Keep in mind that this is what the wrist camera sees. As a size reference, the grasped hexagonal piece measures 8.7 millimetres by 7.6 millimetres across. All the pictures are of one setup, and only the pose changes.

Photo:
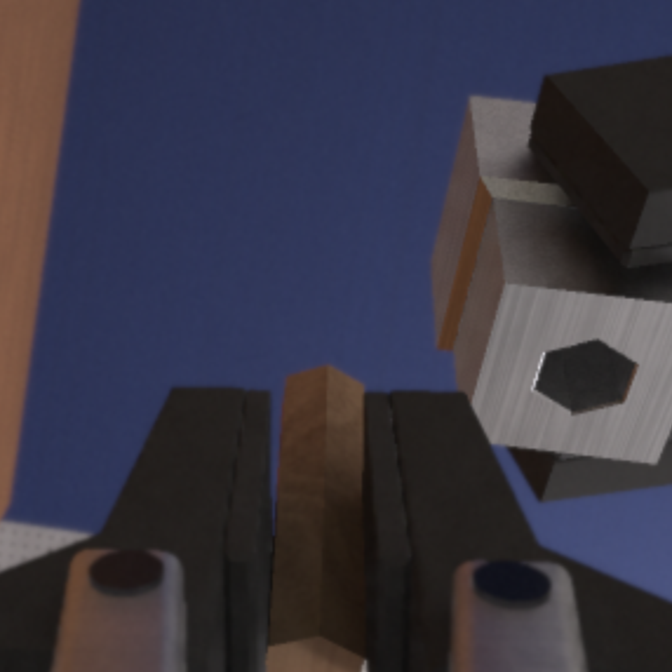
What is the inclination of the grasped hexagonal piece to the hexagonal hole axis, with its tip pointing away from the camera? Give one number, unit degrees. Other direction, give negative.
0
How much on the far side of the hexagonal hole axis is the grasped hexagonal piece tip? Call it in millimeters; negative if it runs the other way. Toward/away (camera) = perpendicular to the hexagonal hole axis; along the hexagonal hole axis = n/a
+0.6
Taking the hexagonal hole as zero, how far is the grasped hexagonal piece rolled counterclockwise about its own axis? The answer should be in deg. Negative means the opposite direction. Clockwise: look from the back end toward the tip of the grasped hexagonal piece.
+1
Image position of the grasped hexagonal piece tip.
(322, 396)
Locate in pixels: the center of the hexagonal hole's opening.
(584, 378)
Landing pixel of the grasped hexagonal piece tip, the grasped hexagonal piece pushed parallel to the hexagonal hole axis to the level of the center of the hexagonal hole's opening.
(322, 395)
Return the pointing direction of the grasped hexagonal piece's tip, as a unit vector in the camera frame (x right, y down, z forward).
[0.10, -0.58, 0.81]
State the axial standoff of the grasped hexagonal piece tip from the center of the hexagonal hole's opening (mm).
0.1 mm

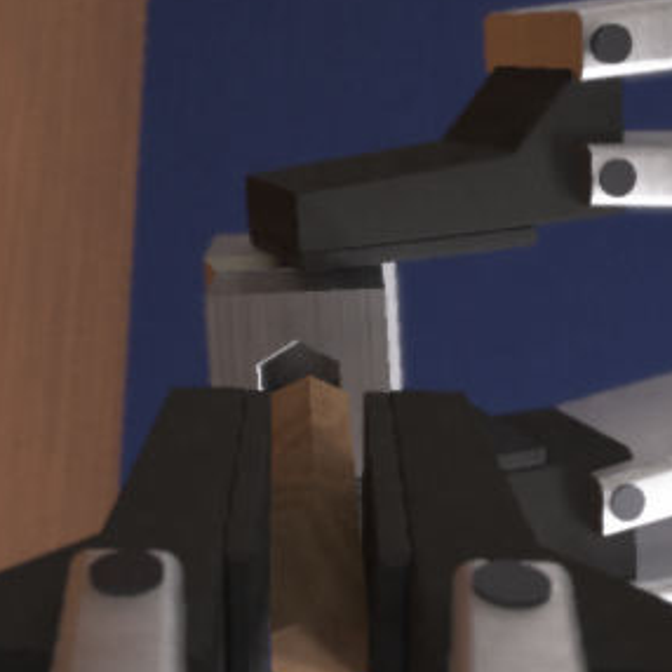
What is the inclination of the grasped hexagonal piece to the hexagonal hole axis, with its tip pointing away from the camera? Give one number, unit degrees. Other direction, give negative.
-20
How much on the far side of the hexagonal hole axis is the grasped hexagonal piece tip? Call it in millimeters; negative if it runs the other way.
-1.2
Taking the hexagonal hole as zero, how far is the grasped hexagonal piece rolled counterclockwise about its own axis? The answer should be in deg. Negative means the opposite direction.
-3
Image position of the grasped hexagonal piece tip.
(309, 411)
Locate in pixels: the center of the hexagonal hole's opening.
(300, 386)
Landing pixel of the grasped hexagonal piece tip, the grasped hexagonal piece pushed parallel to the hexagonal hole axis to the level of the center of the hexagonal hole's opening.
(312, 377)
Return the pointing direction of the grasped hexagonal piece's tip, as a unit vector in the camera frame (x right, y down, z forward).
[0.04, -0.47, 0.88]
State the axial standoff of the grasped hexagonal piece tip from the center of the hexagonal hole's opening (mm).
11.6 mm

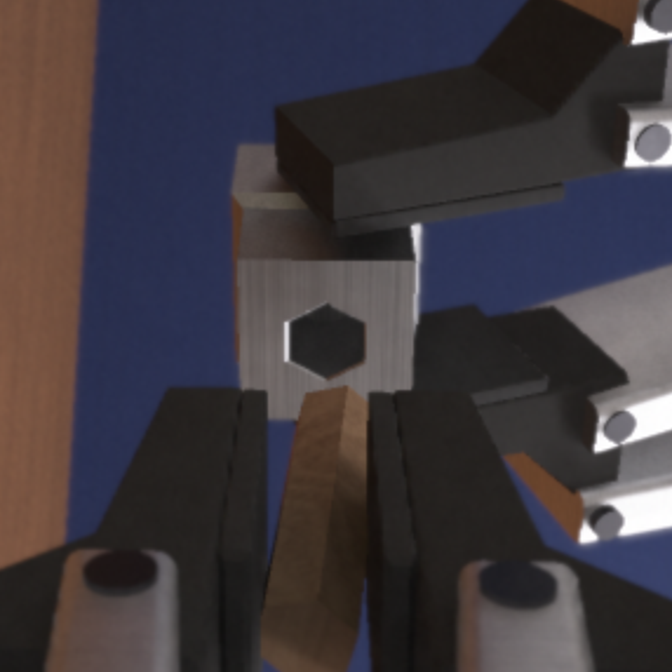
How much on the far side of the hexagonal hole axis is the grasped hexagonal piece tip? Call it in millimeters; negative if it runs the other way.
-1.5
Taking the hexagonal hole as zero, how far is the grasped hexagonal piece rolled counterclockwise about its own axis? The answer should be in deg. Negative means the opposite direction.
-13
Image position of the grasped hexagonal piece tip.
(337, 421)
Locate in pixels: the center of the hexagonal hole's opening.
(325, 342)
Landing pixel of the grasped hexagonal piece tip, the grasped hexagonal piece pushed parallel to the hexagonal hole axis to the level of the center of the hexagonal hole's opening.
(335, 330)
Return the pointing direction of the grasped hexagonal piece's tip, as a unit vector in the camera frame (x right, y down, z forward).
[0.17, -0.40, 0.90]
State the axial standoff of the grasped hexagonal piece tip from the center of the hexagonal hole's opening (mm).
17.0 mm

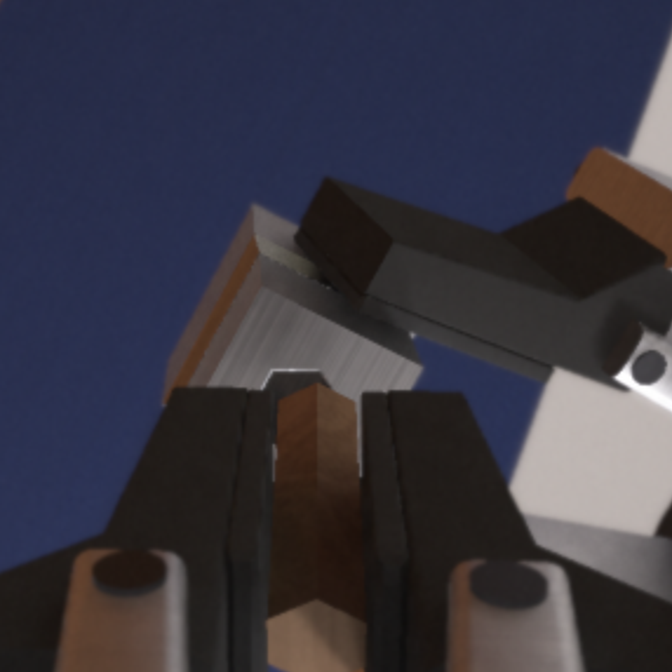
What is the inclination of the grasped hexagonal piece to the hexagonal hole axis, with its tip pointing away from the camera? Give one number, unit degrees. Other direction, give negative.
-12
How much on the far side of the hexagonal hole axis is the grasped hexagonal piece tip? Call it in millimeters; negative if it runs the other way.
-2.6
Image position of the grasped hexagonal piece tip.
(317, 420)
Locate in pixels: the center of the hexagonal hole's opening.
(296, 408)
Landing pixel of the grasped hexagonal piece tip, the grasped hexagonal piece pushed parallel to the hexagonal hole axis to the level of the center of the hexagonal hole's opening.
(311, 383)
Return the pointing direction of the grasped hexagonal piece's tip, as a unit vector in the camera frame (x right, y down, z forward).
[0.08, -0.40, 0.91]
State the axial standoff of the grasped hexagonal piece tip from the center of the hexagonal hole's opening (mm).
9.7 mm

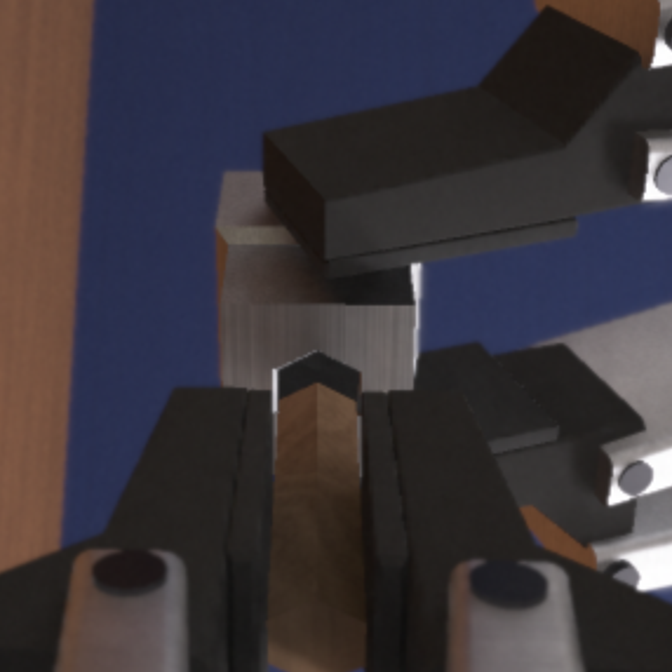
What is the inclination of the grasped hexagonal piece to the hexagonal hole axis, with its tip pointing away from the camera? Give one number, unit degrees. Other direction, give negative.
0
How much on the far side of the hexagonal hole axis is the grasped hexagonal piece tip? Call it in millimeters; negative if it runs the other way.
0.0
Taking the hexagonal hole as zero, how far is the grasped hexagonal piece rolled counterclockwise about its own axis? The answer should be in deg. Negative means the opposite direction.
0
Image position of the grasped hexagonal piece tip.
(317, 420)
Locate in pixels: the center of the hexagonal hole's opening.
(317, 392)
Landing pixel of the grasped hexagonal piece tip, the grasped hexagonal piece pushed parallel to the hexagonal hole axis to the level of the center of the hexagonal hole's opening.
(317, 392)
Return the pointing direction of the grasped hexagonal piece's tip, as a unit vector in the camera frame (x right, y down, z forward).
[0.08, -0.40, 0.91]
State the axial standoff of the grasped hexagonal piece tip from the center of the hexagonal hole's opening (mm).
4.7 mm

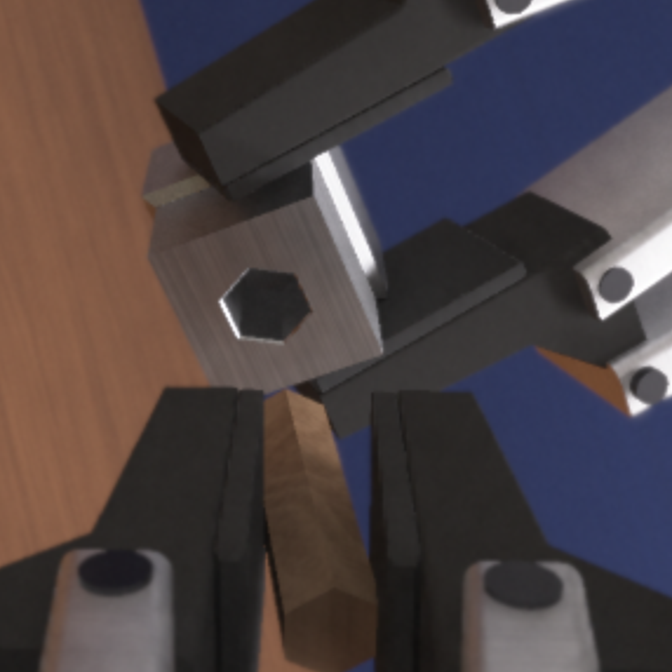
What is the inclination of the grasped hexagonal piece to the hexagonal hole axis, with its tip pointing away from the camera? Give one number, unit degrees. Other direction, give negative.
+3
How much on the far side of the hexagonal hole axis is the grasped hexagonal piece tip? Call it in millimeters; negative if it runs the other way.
+4.9
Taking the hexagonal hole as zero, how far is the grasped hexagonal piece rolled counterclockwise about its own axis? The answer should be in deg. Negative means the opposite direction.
-22
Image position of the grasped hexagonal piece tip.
(285, 427)
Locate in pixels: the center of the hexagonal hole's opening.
(266, 306)
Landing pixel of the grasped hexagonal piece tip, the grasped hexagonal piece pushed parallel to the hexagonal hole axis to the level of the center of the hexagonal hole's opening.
(284, 345)
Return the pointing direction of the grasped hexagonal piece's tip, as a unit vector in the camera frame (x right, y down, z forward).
[-0.07, -0.34, 0.94]
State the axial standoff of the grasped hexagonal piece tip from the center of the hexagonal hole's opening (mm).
15.6 mm

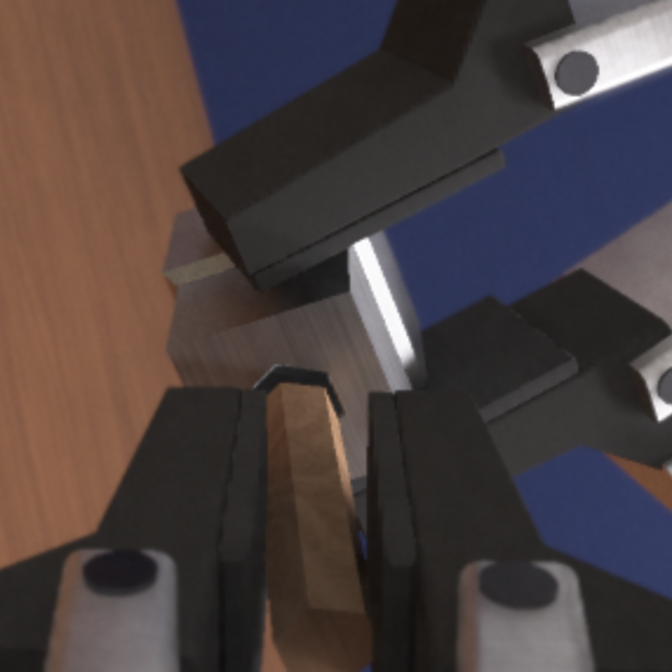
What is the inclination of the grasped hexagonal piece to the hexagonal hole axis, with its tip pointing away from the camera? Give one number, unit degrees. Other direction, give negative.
-1
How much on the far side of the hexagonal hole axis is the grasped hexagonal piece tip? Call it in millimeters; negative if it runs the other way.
+0.1
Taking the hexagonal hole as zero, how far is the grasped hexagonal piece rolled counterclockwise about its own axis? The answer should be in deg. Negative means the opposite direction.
-1
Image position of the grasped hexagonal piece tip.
(295, 416)
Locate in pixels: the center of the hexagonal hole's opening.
(294, 405)
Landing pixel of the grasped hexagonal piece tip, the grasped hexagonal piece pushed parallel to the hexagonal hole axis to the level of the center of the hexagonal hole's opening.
(295, 406)
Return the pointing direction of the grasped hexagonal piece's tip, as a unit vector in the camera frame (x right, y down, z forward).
[-0.03, -0.42, 0.91]
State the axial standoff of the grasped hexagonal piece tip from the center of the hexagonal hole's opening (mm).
1.7 mm

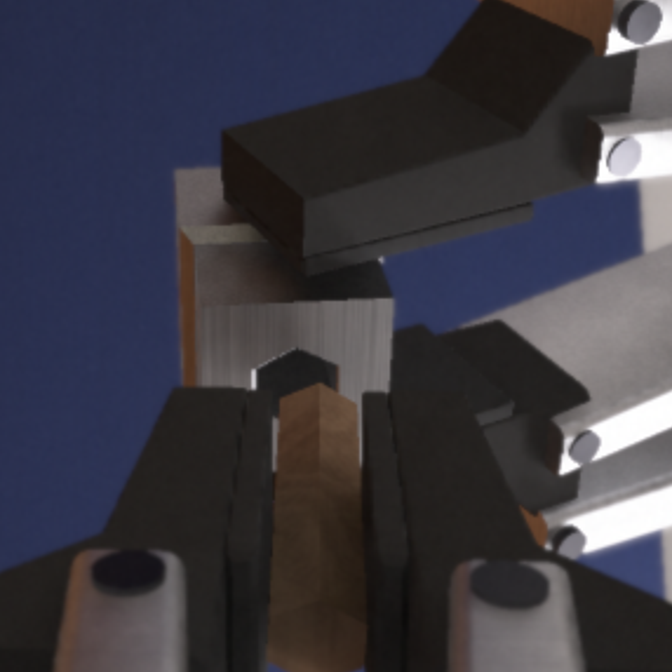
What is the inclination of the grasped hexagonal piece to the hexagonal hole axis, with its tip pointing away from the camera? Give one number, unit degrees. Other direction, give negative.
+3
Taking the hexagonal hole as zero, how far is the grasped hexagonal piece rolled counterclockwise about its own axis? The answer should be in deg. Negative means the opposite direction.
-3
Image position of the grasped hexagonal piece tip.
(317, 420)
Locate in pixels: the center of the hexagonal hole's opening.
(296, 388)
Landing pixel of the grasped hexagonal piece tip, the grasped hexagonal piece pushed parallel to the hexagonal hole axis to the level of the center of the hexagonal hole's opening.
(309, 387)
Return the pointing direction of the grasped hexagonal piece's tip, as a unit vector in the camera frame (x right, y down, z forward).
[0.08, -0.40, 0.91]
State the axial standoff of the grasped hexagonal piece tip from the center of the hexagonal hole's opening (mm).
5.6 mm
